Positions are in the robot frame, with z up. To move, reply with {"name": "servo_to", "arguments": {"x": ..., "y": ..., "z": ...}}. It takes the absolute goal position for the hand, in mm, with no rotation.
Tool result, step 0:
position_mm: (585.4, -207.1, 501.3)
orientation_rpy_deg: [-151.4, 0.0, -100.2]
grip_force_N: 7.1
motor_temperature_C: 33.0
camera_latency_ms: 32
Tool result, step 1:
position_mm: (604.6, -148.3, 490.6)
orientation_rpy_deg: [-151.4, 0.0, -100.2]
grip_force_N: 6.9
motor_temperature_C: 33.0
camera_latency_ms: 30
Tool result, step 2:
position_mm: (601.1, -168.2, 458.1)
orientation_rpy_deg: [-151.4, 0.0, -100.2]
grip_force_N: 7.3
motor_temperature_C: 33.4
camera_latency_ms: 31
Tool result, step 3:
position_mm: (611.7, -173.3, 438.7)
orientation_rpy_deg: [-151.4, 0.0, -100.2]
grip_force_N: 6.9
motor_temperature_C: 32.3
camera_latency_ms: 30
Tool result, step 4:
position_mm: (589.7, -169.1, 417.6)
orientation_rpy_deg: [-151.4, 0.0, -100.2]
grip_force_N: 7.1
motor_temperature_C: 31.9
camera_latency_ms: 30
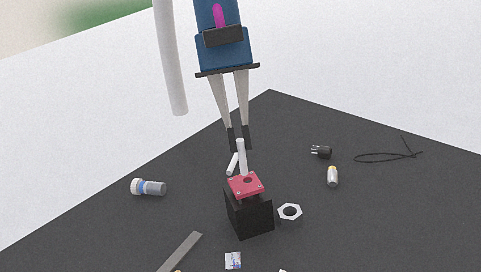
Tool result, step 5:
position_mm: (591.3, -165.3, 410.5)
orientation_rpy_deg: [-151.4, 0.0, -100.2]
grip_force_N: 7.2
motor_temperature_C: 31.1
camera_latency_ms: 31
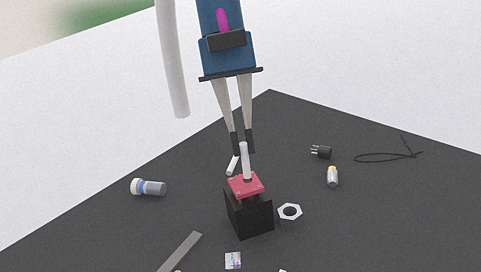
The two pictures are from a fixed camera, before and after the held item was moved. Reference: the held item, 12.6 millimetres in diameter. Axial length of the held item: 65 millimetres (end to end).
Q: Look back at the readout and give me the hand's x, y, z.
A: (591.3, -165.3, 410.5)
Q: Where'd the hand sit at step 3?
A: (611.7, -173.3, 438.7)
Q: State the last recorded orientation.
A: [-151.4, 0.0, -100.2]
